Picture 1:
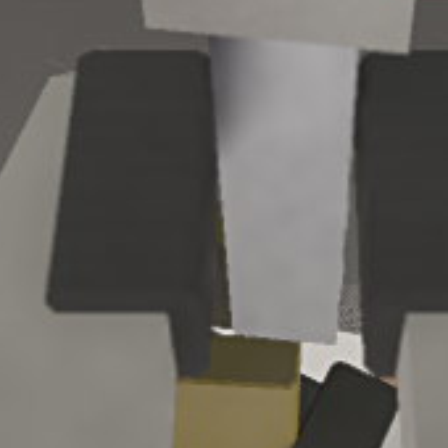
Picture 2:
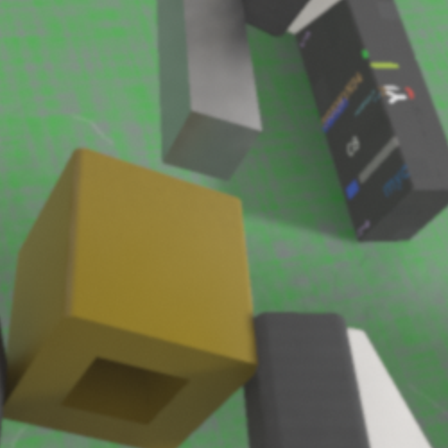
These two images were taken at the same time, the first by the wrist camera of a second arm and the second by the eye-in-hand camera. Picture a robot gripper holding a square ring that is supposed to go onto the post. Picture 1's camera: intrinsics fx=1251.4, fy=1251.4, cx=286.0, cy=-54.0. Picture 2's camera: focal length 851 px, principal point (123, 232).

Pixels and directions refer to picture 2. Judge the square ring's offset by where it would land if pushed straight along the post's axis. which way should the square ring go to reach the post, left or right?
right
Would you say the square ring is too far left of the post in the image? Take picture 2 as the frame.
Yes
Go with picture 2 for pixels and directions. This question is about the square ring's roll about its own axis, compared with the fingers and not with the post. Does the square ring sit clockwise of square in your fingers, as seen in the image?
Yes
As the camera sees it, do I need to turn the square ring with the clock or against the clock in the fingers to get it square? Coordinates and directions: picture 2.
against
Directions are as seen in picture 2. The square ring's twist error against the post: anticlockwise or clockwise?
The twist error is clockwise.
